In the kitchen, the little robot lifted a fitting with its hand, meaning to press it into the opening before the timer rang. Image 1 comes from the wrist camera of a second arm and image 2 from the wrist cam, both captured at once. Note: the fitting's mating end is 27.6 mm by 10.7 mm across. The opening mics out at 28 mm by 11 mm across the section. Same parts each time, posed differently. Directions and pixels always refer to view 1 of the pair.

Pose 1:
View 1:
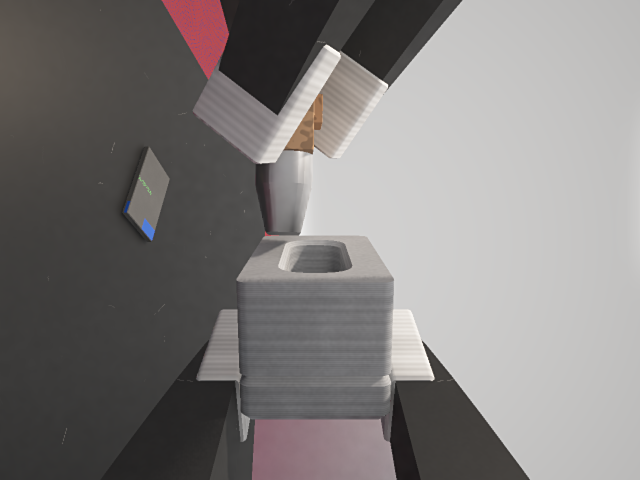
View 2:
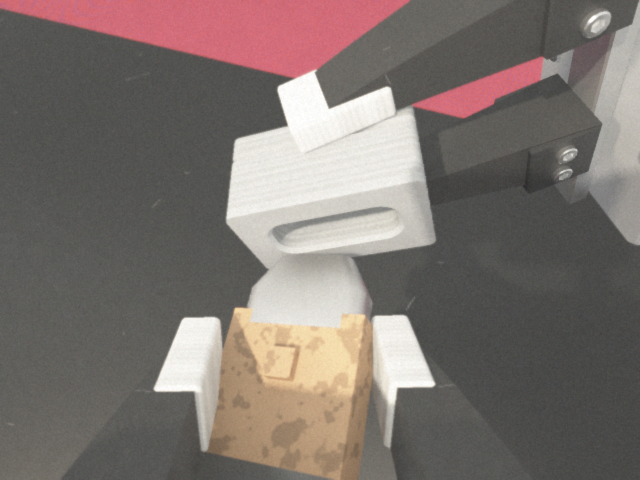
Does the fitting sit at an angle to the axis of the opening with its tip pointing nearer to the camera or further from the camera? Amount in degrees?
Nearer, 12°
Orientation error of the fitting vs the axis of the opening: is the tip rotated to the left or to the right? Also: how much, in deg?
Left, 1°
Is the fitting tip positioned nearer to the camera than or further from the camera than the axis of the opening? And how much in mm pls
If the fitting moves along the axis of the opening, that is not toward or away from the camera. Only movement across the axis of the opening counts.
Further, 6.3 mm
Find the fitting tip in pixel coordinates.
(283, 233)

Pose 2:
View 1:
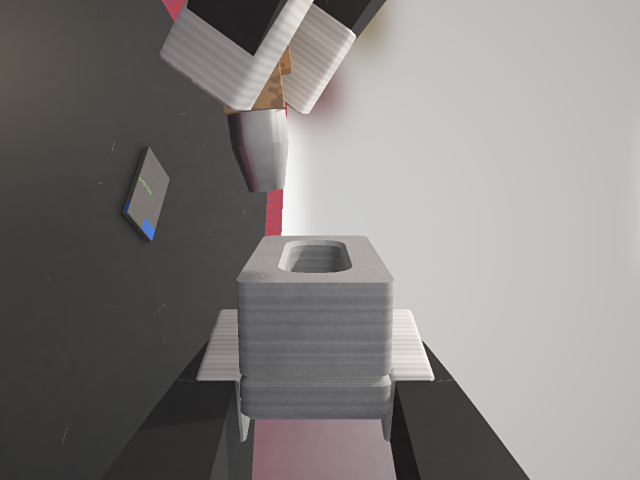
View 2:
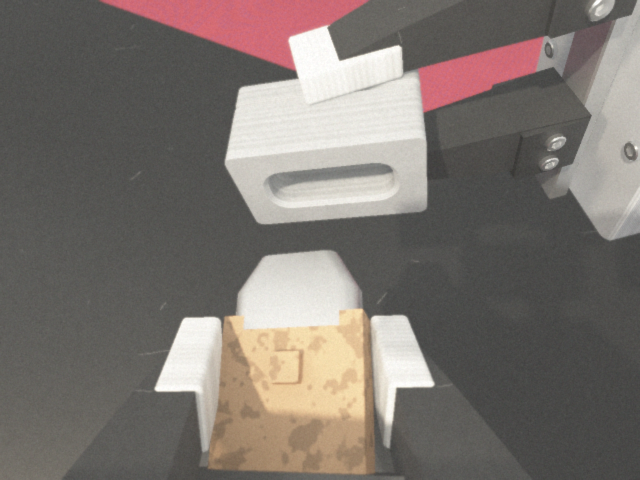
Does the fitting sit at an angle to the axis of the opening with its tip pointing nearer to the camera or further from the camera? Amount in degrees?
0°
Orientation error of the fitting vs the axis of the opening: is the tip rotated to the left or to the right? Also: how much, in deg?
Right, 6°
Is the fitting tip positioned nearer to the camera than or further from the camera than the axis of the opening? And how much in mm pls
Further, 8.9 mm
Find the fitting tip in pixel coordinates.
(268, 188)
